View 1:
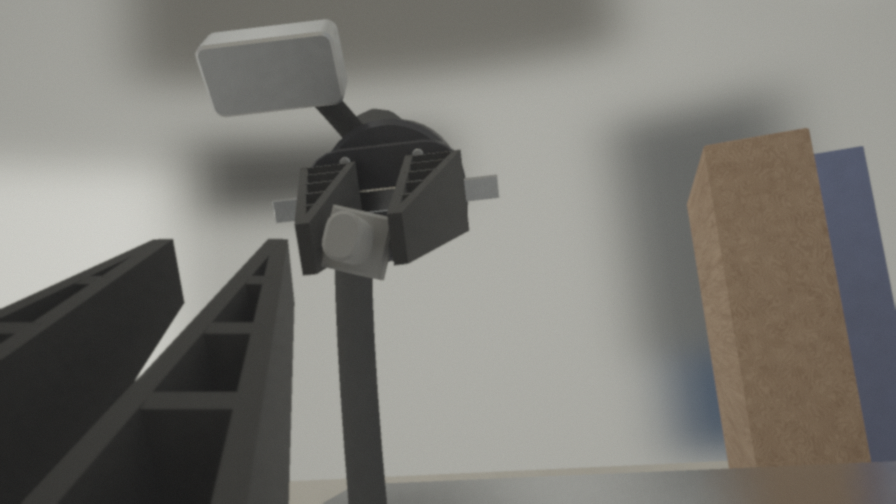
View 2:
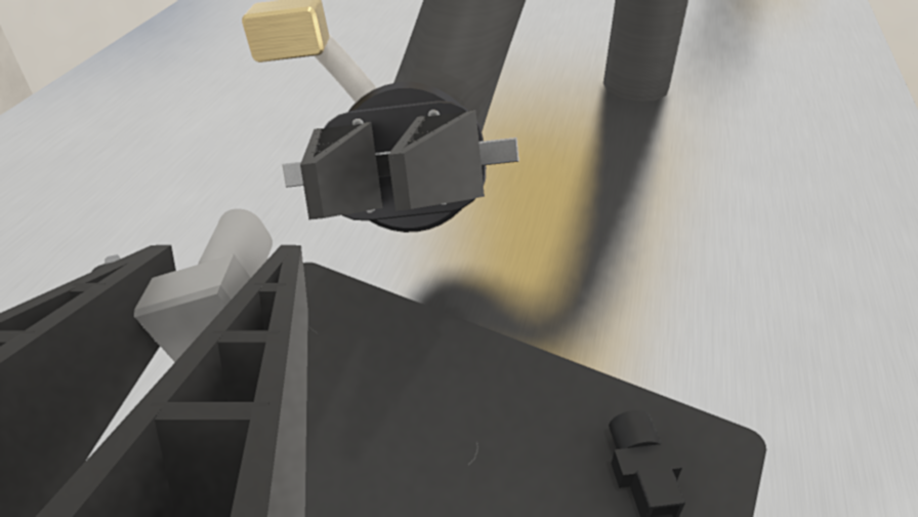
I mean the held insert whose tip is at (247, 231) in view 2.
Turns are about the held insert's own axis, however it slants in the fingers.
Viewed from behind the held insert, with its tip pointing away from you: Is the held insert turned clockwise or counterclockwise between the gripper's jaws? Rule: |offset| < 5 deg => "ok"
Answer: counterclockwise
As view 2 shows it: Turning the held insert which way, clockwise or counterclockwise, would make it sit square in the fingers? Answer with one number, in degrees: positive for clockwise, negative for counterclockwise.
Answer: 19
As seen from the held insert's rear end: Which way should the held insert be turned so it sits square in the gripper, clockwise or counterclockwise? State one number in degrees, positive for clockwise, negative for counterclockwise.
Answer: 19
